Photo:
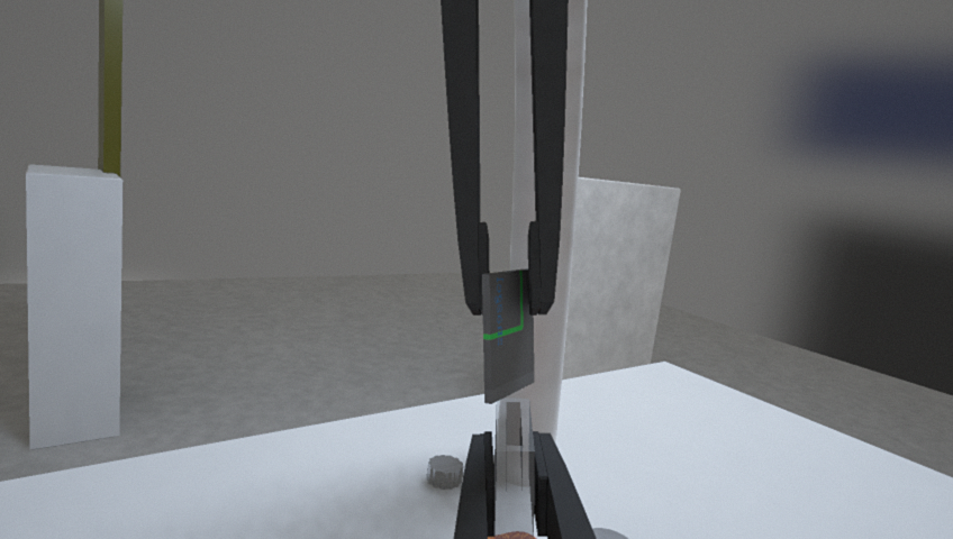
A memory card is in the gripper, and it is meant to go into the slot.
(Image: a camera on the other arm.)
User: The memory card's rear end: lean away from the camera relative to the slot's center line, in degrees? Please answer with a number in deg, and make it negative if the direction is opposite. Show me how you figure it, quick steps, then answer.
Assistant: Leading end at (511, 392)
30 mm back along its center line: (509, 278)
If it were straight, that would be at (511, 280)
The difference has a component of 3.0 px farther from the camera
At about 0.78 px/mm, that's 3.0 / 0.78 = 3.8 mm
Its rear end leans asin(3.8 / 30) = 7° that way, so its leading end points closer to the camera
Final answer: 7
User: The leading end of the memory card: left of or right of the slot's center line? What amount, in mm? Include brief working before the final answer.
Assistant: Leading end at (511, 392), slot at (513, 421)
Gap along the axis ≈ 8.2 mm
Pushed straight in, it lands at (510, 421)
Its miss has a component of 2.8 px left
Scale that way ≈ 3.78 px/mm
Offset = 2.8 / 3.78 = 0.7 mm
Final answer: 0.7 mm left
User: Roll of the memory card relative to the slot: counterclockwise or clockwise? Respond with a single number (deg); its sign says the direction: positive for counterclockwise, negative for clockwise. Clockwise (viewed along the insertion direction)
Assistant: -28
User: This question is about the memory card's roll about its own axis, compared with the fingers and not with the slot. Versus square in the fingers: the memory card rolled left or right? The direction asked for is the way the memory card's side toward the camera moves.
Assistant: left
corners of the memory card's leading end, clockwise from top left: (484, 403), (527, 381), (534, 382), (491, 404)
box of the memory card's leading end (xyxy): [484, 381, 534, 404]
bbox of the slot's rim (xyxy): [506, 401, 522, 445]
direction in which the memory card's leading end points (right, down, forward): [0.02, 1.00, 0.04]
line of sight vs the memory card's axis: 75°
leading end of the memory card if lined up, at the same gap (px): (513, 392)
